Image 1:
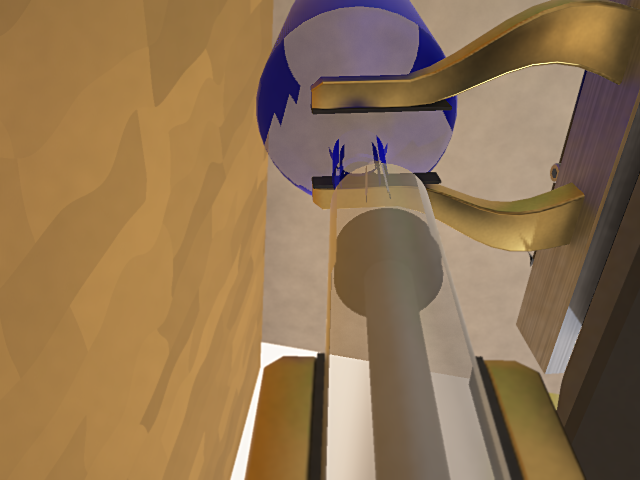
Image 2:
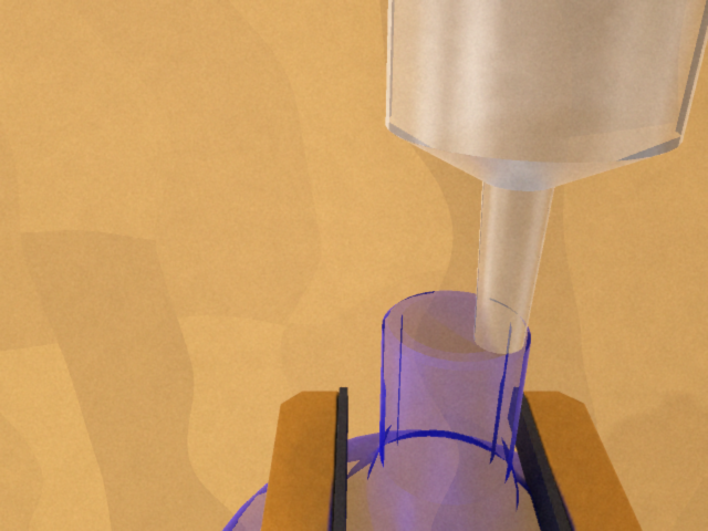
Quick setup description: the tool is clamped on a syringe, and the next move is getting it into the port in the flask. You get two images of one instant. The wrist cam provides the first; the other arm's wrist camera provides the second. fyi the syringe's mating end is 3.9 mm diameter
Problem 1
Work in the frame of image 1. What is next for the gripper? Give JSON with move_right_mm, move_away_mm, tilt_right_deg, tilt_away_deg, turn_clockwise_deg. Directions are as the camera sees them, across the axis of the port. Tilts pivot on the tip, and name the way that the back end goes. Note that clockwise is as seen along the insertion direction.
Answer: {"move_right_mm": -2.7, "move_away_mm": 2.0, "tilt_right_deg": 0, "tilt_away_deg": 0, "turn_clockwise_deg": 0}
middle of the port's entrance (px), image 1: (360, 180)
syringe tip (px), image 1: (374, 168)
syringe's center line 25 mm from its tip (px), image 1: (384, 252)
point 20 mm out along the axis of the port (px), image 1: (364, 245)
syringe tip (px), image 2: (498, 339)
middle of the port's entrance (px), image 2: (455, 322)
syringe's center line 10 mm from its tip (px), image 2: (517, 186)
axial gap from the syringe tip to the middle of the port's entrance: 0 mm
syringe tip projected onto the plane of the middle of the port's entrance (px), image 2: (498, 341)
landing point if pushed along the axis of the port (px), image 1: (374, 168)
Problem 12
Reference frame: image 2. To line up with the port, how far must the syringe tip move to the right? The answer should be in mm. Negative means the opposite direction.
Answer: -3
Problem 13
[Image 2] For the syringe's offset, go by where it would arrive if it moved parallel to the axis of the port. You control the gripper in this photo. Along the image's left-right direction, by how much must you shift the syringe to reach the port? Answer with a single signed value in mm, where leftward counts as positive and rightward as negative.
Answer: +3 mm
